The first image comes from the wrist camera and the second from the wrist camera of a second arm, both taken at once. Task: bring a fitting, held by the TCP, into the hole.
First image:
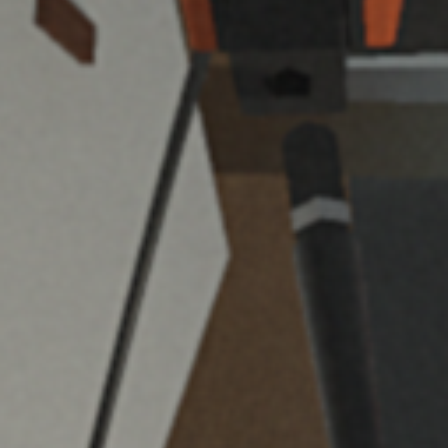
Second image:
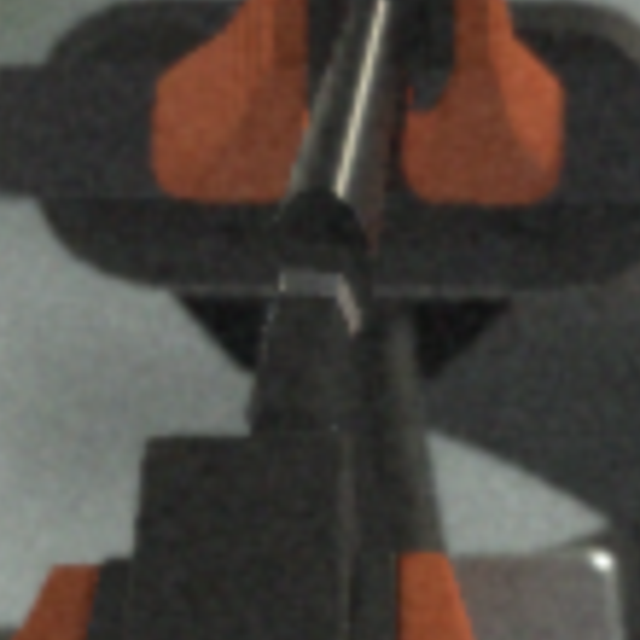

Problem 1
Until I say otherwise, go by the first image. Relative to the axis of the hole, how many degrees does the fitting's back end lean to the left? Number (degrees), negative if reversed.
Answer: -8
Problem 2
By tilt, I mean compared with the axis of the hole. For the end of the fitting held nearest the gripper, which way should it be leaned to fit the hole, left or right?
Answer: left
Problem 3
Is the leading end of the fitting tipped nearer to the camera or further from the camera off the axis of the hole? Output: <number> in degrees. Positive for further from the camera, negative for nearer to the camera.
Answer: 1
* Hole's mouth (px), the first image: x=290, y=84
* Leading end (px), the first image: x=307, y=132
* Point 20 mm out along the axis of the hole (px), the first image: x=288, y=251
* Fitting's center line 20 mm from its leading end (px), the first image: x=334, y=301
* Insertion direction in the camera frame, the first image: [-0.01, -0.95, 0.31]
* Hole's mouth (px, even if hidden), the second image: x=253, y=503
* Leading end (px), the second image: x=286, y=428
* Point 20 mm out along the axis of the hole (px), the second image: x=263, y=283
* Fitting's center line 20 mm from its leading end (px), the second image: x=331, y=222
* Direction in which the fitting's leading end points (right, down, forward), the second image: [-0.19, 0.70, -0.69]
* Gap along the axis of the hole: 5.7 mm
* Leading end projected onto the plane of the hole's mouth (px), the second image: x=284, y=496
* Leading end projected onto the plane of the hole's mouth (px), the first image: x=308, y=86
